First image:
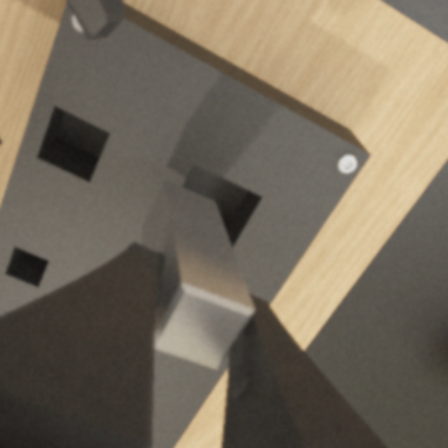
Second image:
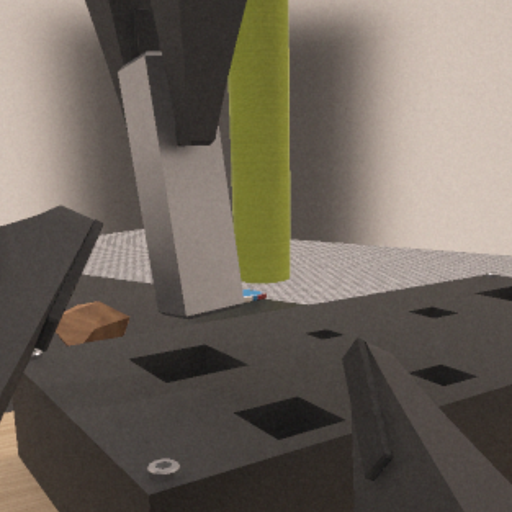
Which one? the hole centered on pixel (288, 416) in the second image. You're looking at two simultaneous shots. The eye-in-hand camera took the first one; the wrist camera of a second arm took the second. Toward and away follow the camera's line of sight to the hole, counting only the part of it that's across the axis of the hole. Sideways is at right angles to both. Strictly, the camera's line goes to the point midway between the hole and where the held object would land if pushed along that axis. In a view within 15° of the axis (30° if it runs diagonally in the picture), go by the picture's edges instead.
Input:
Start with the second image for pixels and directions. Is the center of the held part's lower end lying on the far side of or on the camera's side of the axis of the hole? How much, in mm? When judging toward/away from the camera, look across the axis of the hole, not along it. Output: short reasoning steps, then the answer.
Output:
The second image: tip at (201, 311), hole at (288, 416)
The first image: tip at (177, 213), hole at (72, 145)
Let g be the gap along the axis, d the offset away from the second image's camera, and s the offset to the right in the second image
s ≈ -19.9 mm
In the second image it looks 26.3 mm out along the axis: 0.93 g + 0.38 d + 0.03 s = 26.3
In the first image it looks 34.3 mm across the axis (right is positive): 0.96 d - 0.27 s = 34.3
Solving: g = 16.6 mm, d = 30.1 mm
=> Far side, 30.1 mm

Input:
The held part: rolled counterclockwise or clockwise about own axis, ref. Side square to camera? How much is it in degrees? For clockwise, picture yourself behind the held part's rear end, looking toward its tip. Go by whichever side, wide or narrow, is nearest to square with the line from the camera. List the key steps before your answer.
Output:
Across its tip, its midline runs from (176, 317) to (224, 305)
Square to the camera, that would run from (173, 315) to (228, 307)
So it's rolled about 27° counterclockwise
=> Counterclockwise, 27°

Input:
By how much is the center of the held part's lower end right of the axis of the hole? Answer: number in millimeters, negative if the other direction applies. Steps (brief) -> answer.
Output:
Tip at (201, 311), hole at (288, 416)
Gap along the axis ≈ 16.7 mm
Pushed straight in, it lands at (203, 374)
Its miss has a component of 83.6 px left
Scale that way ≈ 4.2 px/mm
Offset = 83.6 / 4.2 = 19.9 mm
=> -19.9

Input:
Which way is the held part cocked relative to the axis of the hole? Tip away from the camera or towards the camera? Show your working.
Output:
If it were straight, the held part would be seen about 77° from end-on
It's seen about 81° from end-on
Its rear end leans 81 - 77 = 4° away from the camera, so its tip points towards the camera
=> Towards
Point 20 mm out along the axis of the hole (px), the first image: (56, 166)
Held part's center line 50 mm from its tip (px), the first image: (195, 301)
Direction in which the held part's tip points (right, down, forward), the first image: [-0.14, -0.52, 0.85]
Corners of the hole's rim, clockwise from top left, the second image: (232, 412), (297, 396), (346, 420), (278, 440)
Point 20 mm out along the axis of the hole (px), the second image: (288, 327)
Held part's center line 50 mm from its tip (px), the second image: (169, 108)
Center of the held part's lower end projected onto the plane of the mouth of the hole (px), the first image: (181, 193)

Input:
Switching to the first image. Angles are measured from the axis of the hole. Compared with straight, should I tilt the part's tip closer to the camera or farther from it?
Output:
Closer to the camera.
